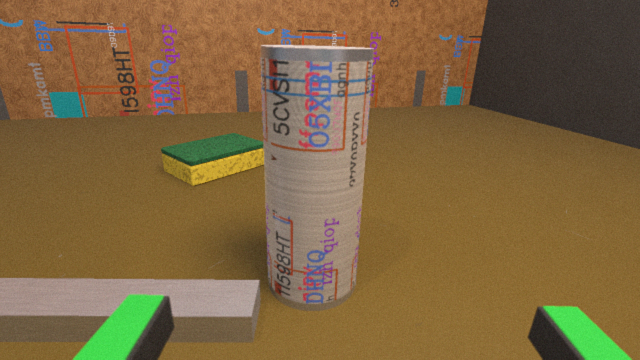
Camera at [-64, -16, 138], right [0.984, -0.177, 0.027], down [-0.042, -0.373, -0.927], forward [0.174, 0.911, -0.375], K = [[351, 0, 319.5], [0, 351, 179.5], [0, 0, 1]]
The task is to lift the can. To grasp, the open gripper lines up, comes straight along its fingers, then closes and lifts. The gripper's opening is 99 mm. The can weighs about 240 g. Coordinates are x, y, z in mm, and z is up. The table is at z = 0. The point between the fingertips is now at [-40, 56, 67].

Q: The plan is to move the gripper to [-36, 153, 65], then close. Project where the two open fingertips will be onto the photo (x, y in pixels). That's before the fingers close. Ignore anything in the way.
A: [219, 183] and [405, 188]

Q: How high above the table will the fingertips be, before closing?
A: 65 mm

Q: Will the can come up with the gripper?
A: Yes.

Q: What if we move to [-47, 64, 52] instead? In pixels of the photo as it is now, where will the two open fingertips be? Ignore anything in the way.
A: [161, 334] and [481, 343]
